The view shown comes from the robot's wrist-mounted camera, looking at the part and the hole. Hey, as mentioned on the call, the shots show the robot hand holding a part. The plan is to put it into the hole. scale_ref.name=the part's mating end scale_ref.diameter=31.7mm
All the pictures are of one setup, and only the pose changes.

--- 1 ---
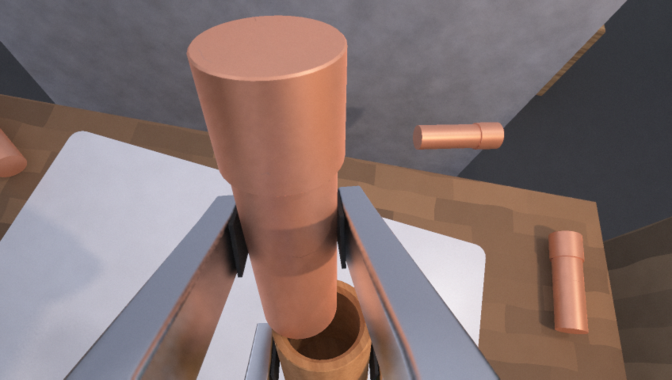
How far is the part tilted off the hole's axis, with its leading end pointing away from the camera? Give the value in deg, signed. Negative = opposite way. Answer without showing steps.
1
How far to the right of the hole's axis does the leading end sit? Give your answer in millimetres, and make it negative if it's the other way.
-8.5
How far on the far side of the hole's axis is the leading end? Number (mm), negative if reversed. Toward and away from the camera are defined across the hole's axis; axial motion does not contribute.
8.5
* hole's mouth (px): (322, 320)
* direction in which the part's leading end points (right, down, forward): [0.00, 0.72, 0.69]

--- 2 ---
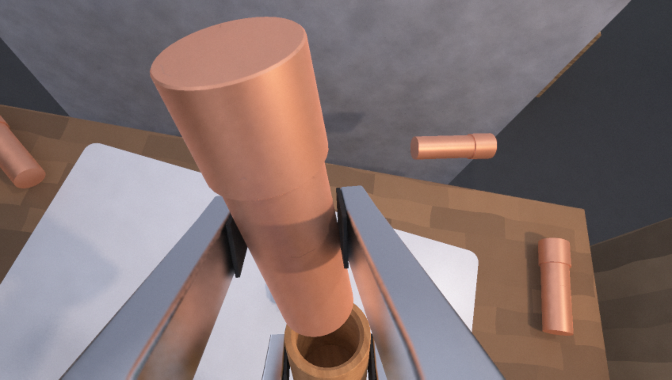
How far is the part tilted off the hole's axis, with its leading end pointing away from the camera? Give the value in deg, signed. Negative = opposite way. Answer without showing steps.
0
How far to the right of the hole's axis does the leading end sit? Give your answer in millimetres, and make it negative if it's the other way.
-3.5
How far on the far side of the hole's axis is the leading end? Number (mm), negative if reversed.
-0.2
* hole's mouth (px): (327, 333)
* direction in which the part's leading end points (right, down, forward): [0.15, 0.70, 0.70]

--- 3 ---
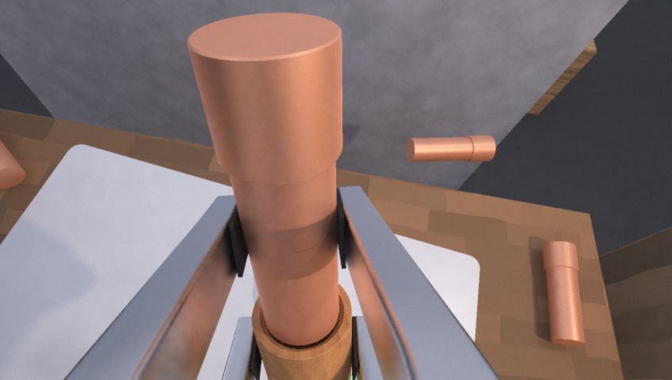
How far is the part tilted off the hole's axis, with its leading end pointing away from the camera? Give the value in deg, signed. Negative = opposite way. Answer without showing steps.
-1
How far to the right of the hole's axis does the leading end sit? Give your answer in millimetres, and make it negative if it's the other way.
0.0
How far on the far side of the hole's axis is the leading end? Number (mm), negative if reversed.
0.1
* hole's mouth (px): (301, 311)
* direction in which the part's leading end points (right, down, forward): [0.02, 0.77, 0.63]

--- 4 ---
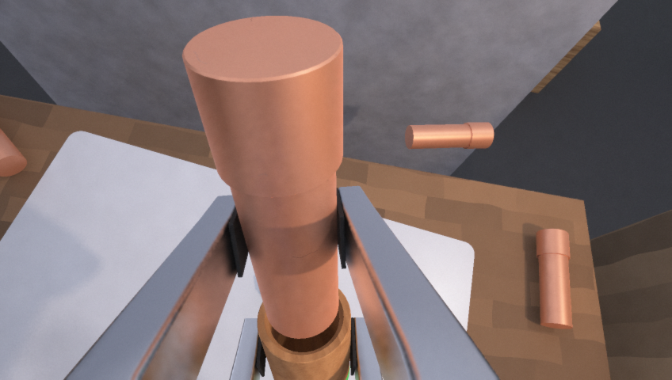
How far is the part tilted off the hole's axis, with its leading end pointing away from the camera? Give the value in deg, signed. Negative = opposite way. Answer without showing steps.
0
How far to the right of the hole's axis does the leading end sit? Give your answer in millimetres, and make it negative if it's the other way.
0.0
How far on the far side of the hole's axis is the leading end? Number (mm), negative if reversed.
0.0
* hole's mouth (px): (304, 315)
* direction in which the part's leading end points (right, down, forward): [0.02, 0.72, 0.69]

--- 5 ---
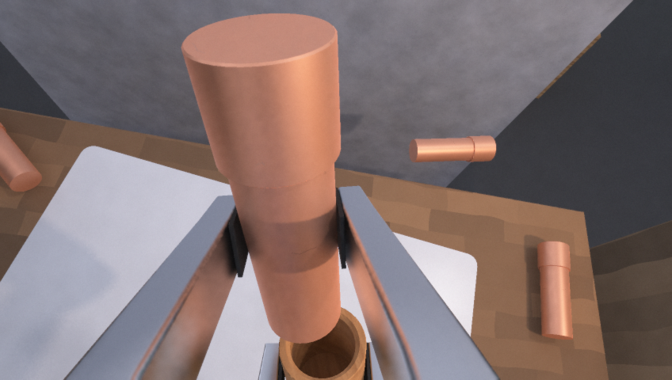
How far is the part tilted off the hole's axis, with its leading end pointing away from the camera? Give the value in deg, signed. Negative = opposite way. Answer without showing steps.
-3
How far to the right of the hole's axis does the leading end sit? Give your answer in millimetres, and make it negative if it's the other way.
-6.6
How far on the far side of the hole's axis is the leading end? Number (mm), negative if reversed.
1.5
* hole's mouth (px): (322, 342)
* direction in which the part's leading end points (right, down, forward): [0.04, 0.76, 0.65]
